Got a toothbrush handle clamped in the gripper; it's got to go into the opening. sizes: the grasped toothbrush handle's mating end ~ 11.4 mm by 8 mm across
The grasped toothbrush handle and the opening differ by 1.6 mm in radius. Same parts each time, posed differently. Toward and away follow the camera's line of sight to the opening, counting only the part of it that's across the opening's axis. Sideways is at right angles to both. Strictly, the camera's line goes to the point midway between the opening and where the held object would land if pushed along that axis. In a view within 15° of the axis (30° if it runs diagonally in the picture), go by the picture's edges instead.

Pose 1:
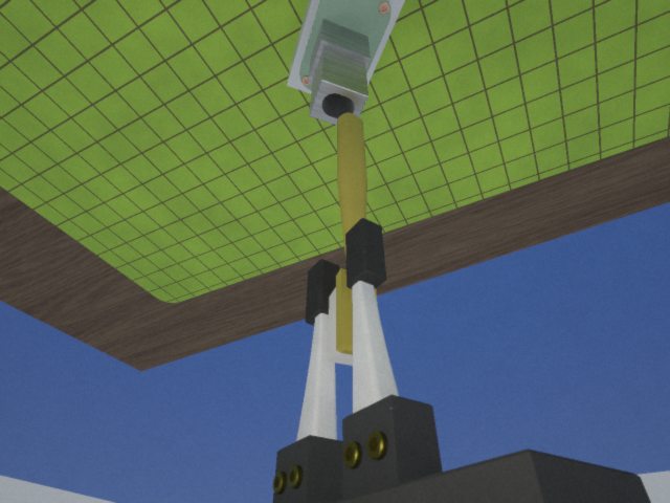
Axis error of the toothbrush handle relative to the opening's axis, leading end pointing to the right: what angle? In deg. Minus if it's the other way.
-0.3
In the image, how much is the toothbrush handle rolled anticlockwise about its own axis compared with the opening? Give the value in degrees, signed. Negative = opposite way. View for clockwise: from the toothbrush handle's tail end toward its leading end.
-0.7
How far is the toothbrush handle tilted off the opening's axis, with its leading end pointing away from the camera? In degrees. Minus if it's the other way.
-2.6
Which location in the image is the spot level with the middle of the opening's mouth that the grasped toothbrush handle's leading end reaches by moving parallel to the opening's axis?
[349, 110]
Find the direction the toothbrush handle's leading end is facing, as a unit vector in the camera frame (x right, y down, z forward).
[0.00, -0.76, 0.65]
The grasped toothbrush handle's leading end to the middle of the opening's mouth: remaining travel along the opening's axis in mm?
6.2 mm

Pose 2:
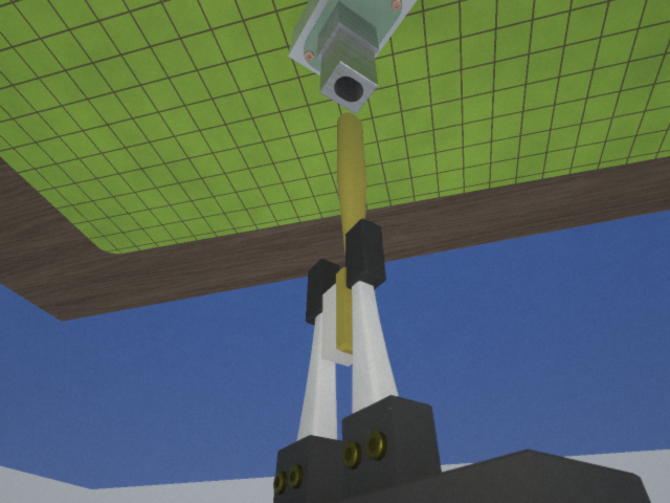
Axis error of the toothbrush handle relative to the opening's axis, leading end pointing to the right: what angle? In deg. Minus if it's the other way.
0.0
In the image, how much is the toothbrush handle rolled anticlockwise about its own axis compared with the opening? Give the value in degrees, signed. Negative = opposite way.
0.0
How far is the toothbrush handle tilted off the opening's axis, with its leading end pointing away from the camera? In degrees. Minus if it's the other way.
0.0
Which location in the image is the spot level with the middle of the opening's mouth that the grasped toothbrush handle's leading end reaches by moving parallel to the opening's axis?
[348, 89]
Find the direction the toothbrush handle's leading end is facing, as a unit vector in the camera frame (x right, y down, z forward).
[0.00, -0.76, 0.65]
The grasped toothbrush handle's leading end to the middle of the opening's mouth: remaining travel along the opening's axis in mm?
24.4 mm

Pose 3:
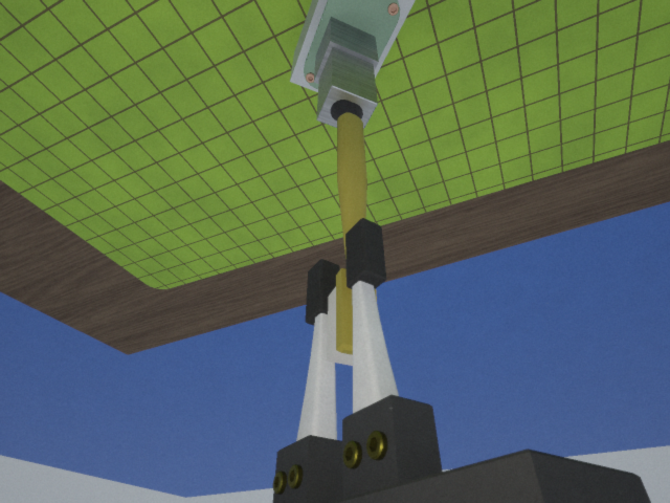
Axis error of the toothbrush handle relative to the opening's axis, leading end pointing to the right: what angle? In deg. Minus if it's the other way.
0.0
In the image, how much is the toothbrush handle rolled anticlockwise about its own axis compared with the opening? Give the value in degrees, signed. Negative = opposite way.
0.0
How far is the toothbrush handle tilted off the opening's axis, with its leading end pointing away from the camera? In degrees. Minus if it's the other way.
0.0
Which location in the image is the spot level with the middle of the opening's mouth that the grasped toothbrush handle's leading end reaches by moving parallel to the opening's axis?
[349, 114]
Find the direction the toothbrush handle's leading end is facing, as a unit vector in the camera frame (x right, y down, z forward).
[0.00, -0.76, 0.65]
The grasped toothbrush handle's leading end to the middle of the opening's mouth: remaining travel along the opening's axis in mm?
3.3 mm

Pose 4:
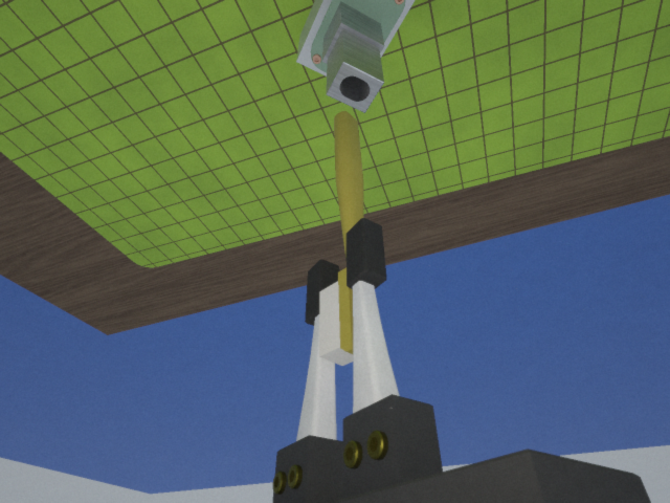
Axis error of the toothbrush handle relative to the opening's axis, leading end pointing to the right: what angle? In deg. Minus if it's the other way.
-1.2
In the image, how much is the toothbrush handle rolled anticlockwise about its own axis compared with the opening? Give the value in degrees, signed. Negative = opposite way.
-17.8
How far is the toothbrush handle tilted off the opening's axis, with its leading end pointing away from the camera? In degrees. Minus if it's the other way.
-0.8
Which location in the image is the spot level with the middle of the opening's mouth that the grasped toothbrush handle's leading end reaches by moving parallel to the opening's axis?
[345, 89]
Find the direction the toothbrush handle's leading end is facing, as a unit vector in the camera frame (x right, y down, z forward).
[-0.02, -0.77, 0.64]
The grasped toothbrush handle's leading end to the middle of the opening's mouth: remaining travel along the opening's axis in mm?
23.7 mm

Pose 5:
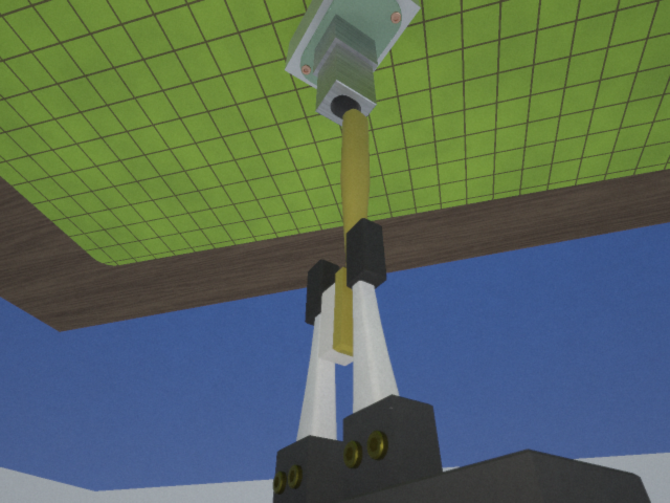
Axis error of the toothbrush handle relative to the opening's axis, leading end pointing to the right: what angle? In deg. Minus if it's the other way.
1.7
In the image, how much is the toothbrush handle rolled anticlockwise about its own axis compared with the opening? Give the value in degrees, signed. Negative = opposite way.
-0.4
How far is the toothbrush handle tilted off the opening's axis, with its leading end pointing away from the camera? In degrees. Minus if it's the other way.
-1.2
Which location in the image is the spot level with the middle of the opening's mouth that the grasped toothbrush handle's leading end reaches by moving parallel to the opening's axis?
[355, 102]
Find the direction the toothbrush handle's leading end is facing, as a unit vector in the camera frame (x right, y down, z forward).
[0.03, -0.77, 0.63]
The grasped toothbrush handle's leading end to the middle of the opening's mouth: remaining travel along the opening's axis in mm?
10.2 mm

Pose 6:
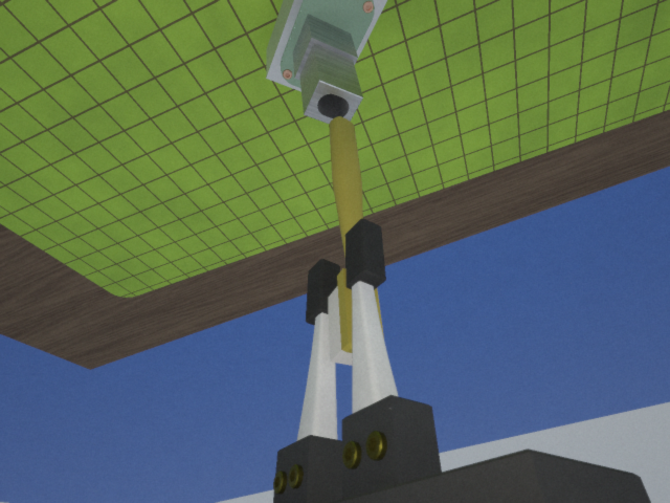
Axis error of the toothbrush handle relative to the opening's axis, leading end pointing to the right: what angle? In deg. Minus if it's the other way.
3.2
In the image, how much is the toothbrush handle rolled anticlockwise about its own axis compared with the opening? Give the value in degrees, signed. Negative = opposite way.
-0.2
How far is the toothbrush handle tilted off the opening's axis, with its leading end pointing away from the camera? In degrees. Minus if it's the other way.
1.9
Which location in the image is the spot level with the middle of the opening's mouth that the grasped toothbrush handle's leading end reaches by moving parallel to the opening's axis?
[338, 109]
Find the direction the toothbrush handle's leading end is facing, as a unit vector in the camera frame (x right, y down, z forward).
[-0.05, -0.75, 0.66]
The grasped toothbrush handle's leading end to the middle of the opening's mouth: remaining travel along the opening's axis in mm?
10.2 mm

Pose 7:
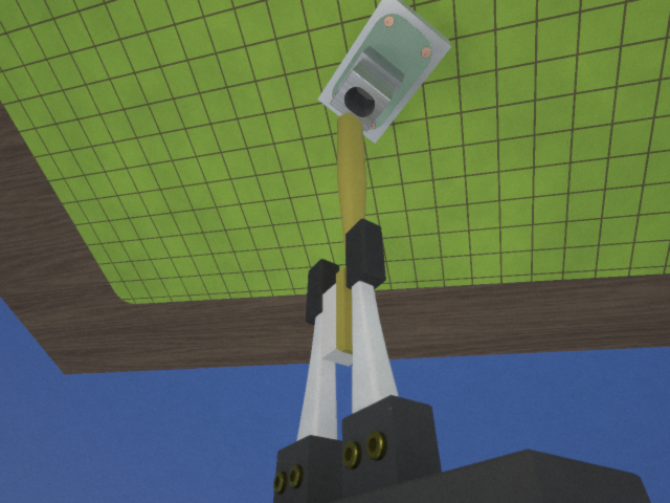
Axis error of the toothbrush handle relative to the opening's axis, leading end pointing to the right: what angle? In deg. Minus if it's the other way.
-18.0
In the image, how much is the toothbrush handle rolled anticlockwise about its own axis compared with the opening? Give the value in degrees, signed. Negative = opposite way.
0.0
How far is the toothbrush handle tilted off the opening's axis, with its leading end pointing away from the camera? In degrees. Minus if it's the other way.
-10.1
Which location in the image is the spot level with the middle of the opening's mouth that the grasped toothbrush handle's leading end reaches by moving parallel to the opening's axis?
[353, 112]
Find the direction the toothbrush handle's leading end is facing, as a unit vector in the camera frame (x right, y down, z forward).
[0.00, -0.76, 0.65]
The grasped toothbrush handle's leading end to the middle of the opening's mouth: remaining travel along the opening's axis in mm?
10.8 mm

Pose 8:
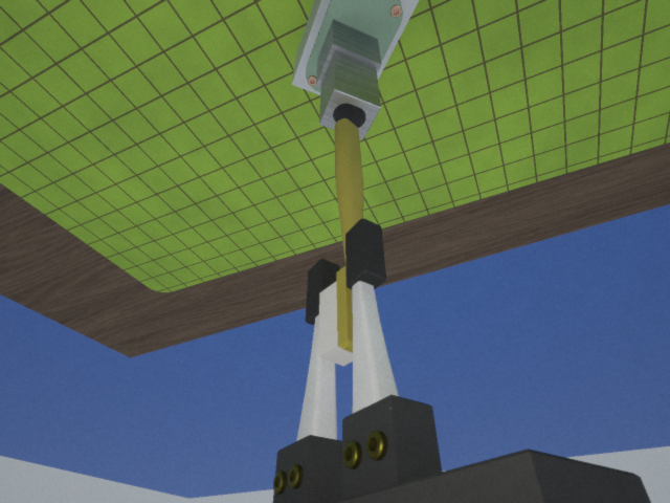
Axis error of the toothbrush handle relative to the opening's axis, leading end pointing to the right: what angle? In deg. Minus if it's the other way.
-0.9
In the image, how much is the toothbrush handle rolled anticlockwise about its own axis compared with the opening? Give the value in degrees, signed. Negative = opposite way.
-18.2
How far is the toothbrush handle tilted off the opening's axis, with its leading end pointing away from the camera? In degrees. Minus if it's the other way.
1.9
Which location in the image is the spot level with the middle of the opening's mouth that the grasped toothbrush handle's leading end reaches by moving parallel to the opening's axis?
[346, 124]
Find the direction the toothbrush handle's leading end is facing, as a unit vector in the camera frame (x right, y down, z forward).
[-0.01, -0.74, 0.68]
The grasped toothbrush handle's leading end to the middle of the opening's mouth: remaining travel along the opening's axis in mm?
0.3 mm
